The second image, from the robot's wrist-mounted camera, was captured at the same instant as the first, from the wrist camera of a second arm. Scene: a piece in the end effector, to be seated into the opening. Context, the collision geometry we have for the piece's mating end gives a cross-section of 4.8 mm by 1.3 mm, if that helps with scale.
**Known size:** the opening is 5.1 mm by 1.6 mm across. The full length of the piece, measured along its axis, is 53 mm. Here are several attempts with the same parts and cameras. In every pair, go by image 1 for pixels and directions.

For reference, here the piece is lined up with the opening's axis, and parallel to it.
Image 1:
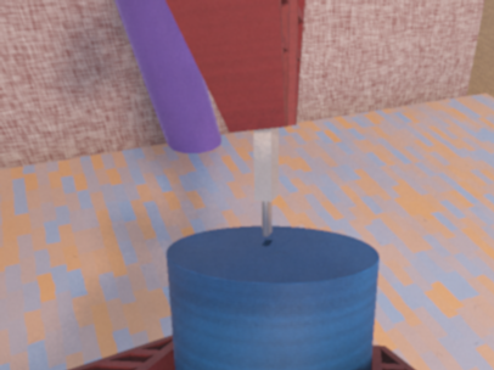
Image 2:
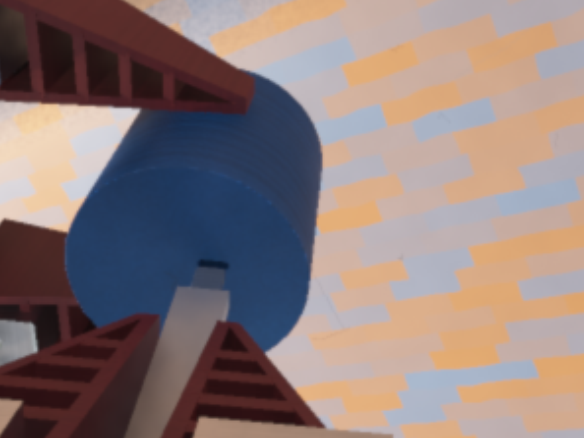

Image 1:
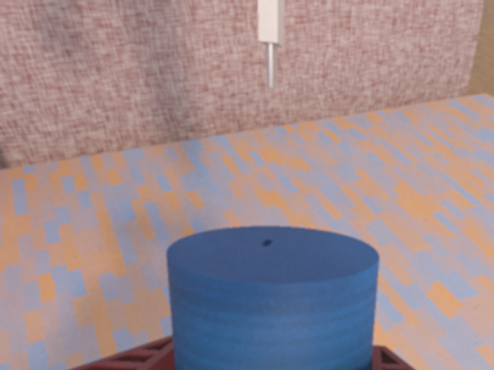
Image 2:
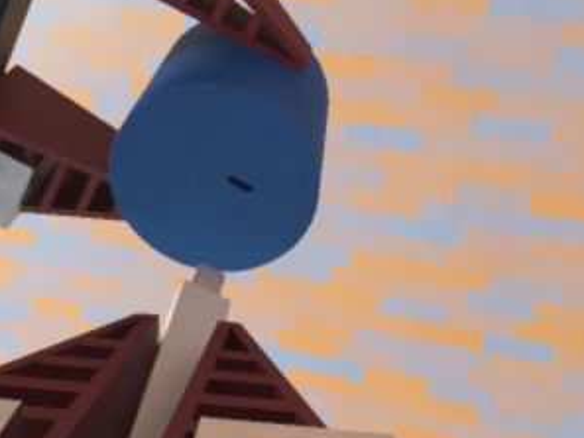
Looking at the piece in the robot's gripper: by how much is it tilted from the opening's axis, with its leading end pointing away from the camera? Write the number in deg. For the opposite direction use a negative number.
0
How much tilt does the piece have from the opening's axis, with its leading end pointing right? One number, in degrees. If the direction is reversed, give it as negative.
0
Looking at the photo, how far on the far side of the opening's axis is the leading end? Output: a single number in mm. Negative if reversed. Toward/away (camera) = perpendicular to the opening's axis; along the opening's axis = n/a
-0.5
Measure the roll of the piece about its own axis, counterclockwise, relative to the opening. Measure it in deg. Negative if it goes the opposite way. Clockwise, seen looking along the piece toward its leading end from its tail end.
1
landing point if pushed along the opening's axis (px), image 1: (272, 243)

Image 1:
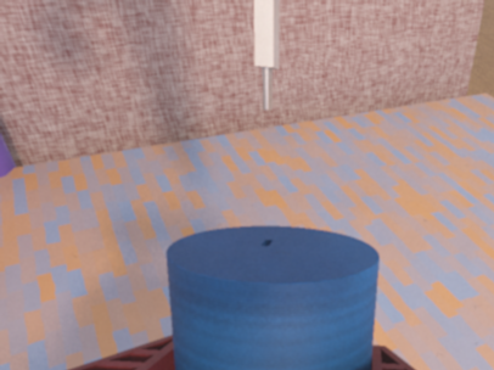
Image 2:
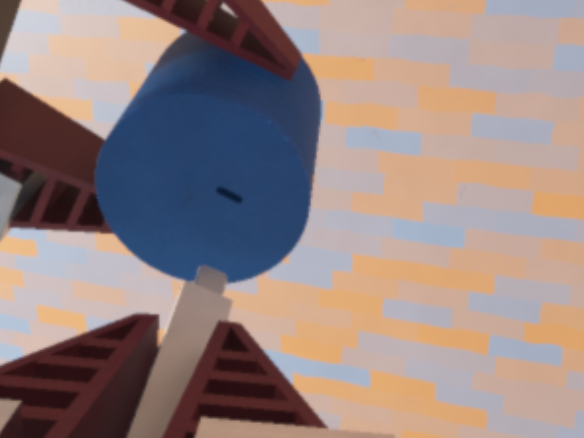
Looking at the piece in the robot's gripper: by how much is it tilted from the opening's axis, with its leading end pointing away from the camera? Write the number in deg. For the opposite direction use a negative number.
1
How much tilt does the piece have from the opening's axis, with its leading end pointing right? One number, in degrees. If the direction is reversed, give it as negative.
0
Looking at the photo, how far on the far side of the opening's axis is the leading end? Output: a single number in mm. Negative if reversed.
1.2
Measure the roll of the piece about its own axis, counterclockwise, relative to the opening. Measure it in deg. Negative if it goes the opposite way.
3
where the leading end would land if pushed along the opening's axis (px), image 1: (268, 241)
